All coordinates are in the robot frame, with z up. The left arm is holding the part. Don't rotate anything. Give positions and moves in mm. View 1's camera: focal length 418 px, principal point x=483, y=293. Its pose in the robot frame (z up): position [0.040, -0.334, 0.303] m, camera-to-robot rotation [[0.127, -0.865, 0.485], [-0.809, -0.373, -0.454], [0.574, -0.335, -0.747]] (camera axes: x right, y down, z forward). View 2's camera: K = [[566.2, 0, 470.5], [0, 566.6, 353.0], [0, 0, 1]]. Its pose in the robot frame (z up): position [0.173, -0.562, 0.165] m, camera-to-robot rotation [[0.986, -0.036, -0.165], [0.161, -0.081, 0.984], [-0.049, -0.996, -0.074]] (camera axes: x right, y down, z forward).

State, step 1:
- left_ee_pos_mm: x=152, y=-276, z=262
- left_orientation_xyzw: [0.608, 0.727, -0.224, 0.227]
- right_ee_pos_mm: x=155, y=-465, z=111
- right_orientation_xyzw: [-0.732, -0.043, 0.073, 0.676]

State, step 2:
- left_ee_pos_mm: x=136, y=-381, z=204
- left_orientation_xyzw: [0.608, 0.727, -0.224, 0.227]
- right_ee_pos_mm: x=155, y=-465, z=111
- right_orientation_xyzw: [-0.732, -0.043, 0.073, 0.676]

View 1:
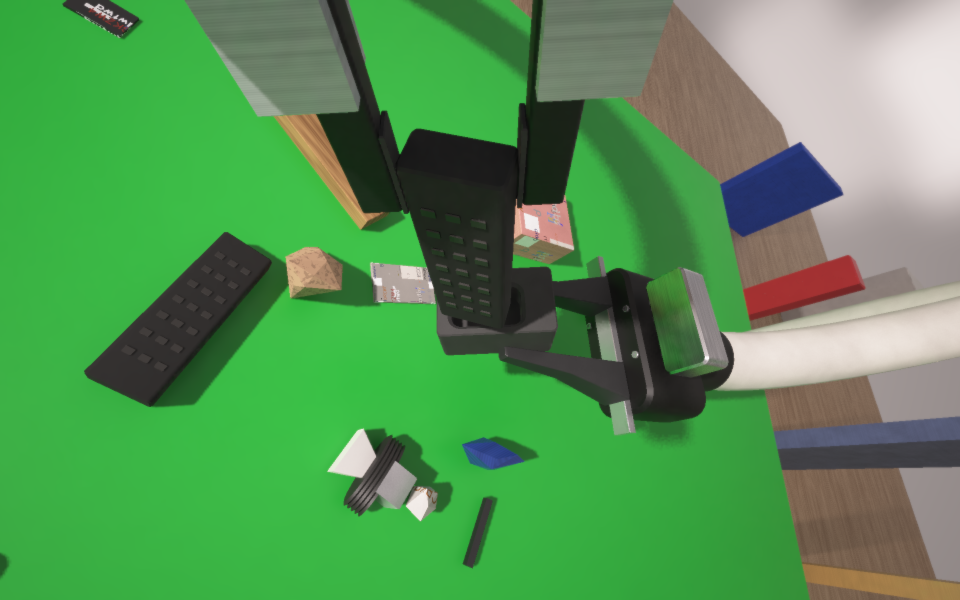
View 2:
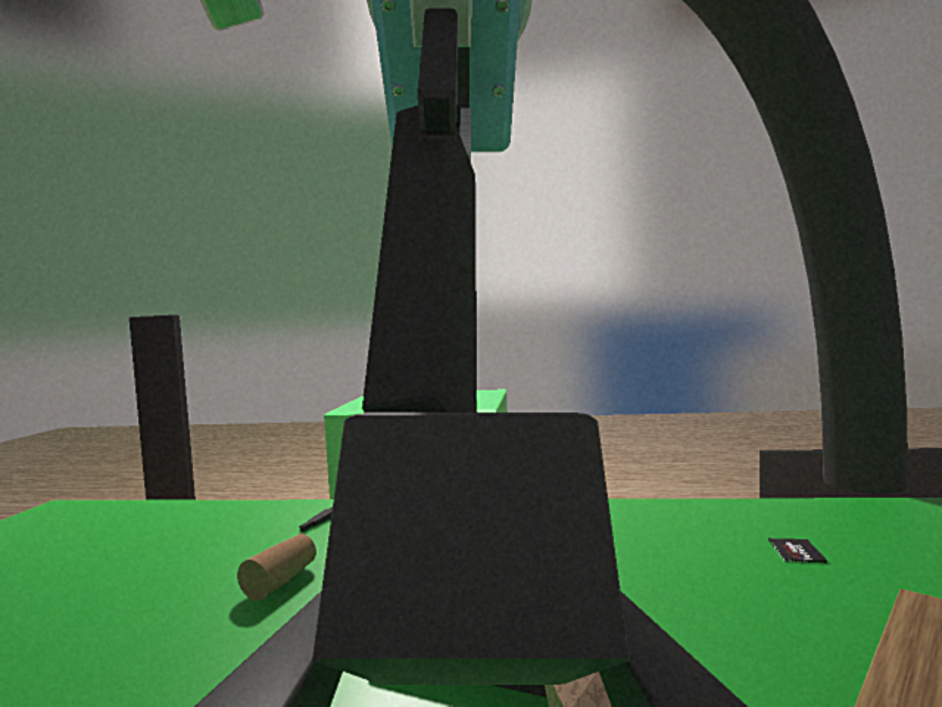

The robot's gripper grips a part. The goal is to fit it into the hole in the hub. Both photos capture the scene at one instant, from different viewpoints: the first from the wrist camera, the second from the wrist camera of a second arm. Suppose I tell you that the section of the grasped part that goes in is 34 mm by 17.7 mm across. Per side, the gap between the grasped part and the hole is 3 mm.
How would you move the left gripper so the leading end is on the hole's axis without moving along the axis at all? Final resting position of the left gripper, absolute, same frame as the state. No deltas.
x=145, y=-384, z=207

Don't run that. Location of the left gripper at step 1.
x=152, y=-276, z=262

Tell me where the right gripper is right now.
x=155, y=-465, z=111
